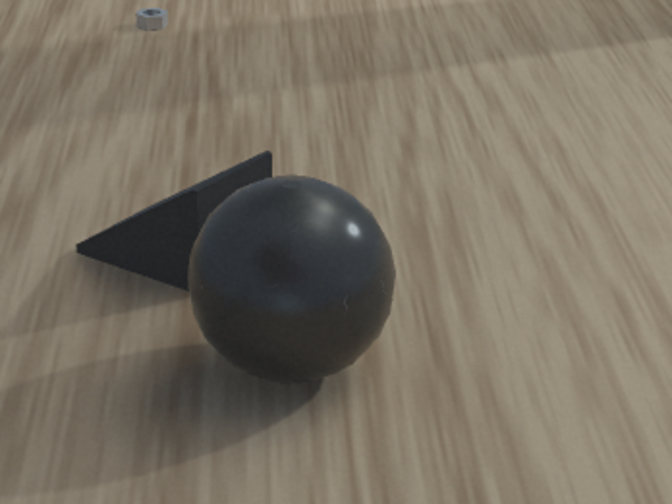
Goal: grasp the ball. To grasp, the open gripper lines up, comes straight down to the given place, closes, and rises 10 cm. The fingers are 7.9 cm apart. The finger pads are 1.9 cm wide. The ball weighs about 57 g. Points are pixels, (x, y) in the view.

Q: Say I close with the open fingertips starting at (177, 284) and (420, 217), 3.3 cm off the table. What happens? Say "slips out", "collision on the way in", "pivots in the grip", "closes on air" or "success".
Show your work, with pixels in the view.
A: Way in: clear.
The fingers overlap it by 2.4 cm from their tips.
Width at the pads: 5.5 cm
Once gripped, the pads press on it about 10° from head-on.
Weight: about 57 g
Center of mass: (292, 279), 0.6 cm horizontally from the middle of where it's gripped
The pads can hold that.
Answer: success
